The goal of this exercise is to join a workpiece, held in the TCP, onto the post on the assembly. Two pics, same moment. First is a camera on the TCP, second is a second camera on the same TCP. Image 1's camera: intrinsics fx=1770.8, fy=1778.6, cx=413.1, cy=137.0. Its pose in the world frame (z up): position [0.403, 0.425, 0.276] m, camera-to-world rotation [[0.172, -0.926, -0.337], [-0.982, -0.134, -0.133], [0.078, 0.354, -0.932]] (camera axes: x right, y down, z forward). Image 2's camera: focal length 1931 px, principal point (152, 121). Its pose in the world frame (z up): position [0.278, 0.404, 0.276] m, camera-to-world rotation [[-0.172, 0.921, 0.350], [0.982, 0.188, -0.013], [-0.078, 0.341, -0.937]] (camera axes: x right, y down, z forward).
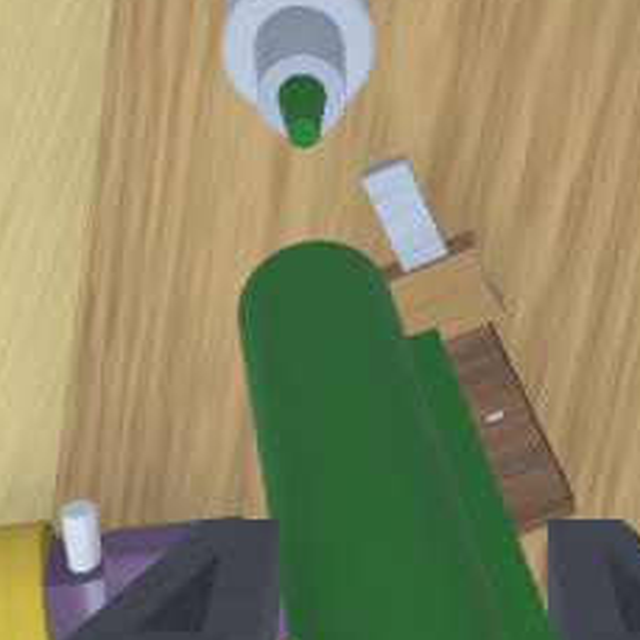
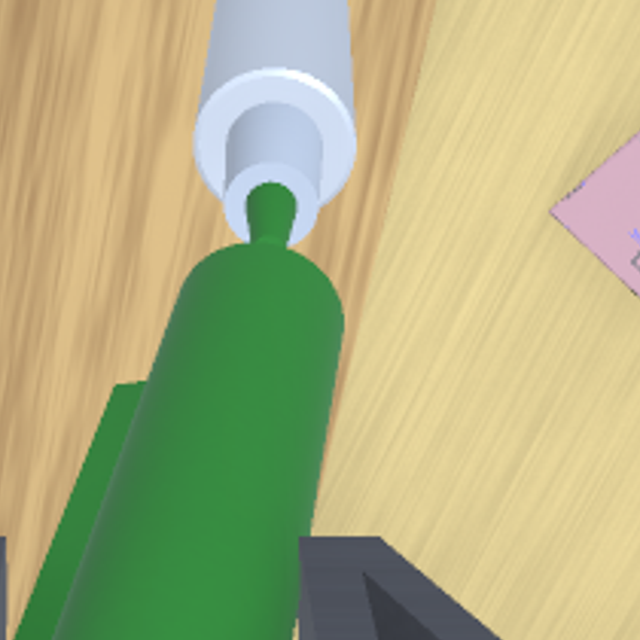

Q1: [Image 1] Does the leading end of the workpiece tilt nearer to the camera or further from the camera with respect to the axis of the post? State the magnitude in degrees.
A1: 1° nearer

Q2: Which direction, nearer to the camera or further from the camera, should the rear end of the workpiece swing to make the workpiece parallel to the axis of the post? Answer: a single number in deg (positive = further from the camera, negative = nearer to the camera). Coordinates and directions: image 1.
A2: -1

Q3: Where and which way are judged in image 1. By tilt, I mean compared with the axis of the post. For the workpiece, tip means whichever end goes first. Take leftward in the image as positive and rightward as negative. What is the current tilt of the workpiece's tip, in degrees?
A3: 5°

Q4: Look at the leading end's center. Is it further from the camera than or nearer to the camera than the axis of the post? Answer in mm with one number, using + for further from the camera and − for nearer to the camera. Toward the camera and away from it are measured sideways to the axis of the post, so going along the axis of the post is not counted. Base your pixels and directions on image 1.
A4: 5.7
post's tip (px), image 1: (304, 133)
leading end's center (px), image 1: (315, 310)
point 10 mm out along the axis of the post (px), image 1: (306, 174)
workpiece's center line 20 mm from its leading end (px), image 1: (347, 437)
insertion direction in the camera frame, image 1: [-0.08, -0.35, 0.93]
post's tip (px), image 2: (268, 250)
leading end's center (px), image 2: (259, 318)
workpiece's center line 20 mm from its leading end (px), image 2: (224, 450)
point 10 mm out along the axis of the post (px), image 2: (266, 299)
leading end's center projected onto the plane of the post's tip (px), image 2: (267, 190)
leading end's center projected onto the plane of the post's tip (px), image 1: (308, 190)
